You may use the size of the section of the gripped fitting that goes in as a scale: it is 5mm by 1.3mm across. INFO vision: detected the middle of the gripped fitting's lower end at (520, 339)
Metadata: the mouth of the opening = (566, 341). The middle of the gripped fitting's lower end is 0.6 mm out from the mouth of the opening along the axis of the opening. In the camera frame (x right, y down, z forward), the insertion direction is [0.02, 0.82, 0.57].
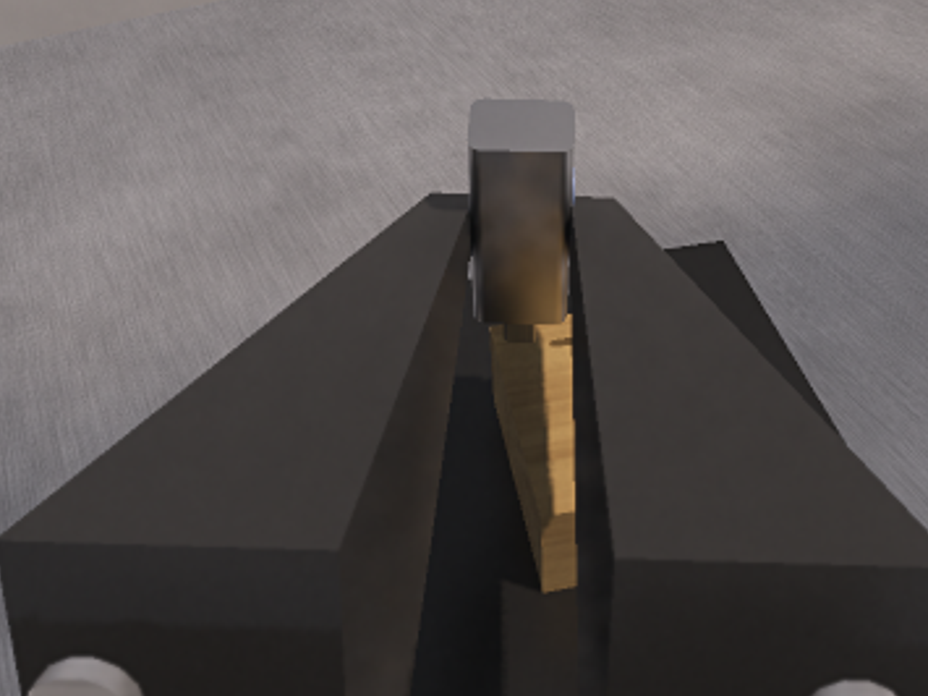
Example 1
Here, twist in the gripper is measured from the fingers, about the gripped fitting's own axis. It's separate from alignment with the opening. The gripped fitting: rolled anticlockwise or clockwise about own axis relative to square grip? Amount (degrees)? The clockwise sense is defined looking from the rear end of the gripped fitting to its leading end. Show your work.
Across its leading end, its midline runs from (503, 338) to (536, 339)
Square in the fingers, that would run from (503, 338) to (536, 339)
So it's rolled about 0°
So: 0°
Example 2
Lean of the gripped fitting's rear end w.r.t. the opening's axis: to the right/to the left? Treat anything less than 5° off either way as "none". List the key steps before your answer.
Leading end at (520, 339)
30 mm back along its center line: (521, 202)
If it were straight, that would be at (513, 172)
The difference has a component of 7.5 px to the right
At about 7.56 px/mm, that's 7.5 / 7.56 = 1.0 mm
Its rear end leans asin(1.0 / 30) = 2° that way, so its leading end points to the left
So: none
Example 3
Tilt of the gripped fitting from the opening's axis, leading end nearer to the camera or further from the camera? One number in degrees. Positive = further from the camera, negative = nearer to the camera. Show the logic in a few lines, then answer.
If it were straight, the gripped fitting would be seen about 48° from end-on
It's seen about 36° from end-on
Its rear end leans 48 - 36 = 12° nearer to the camera, so its leading end points further from the camera
So: +12
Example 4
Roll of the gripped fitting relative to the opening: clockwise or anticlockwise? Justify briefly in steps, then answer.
Across its leading end, its midline runs from (503, 338) to (536, 339)
Matched to the opening, that would run from (504, 341) to (536, 336)
So it's rolled about 13° clockwise
So: clockwise
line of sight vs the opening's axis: 48°
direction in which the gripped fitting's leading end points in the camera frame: [-0.01, 0.68, 0.73]
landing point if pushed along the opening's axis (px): (520, 342)
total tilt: 12°
